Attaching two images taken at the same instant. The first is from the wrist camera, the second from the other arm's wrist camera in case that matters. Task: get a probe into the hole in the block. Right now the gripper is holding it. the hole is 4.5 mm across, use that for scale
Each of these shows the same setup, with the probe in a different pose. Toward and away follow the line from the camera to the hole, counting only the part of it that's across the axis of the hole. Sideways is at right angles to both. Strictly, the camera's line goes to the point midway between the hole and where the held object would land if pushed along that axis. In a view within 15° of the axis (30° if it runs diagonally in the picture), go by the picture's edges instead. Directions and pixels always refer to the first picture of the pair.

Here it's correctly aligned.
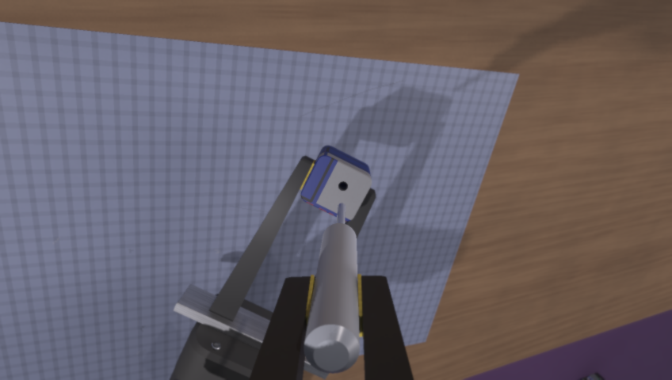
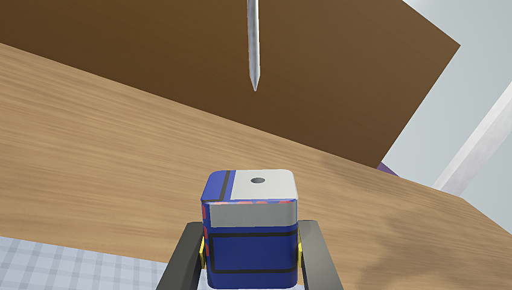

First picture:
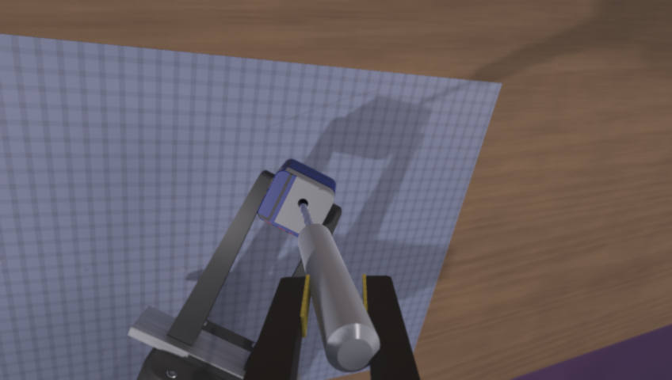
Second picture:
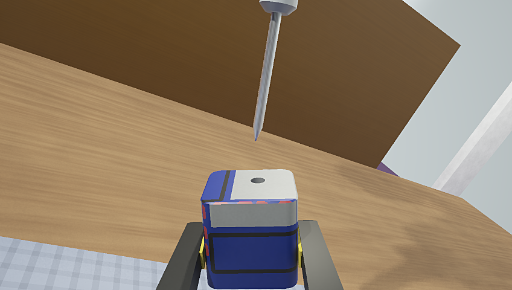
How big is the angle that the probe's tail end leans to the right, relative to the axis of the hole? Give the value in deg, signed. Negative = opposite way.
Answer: 11.2
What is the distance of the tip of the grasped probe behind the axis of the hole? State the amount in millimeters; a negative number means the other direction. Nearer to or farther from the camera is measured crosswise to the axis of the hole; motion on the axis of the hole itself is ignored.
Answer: -3.3
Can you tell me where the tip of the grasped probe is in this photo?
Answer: (302, 203)
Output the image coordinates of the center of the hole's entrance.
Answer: (302, 203)

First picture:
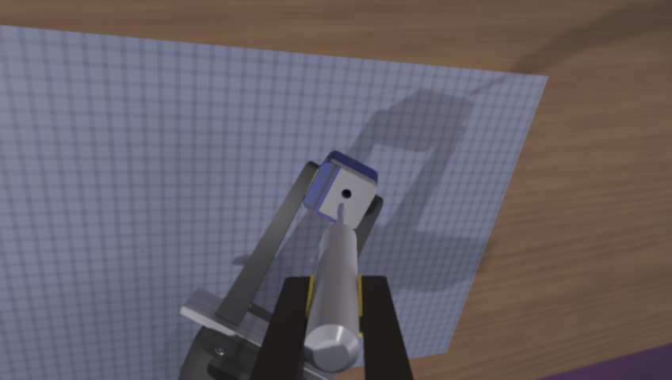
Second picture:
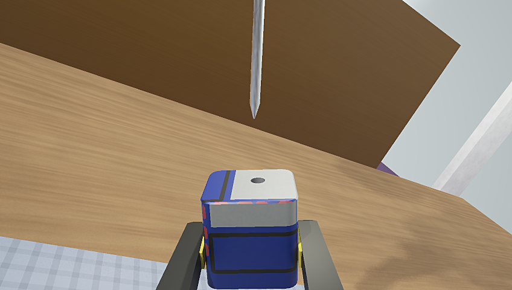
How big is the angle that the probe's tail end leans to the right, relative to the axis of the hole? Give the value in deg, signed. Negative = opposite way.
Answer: 4.6
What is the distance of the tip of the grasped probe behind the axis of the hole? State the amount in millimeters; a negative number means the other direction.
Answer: -1.3
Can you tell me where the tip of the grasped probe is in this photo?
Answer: (341, 203)
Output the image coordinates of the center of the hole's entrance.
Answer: (346, 193)
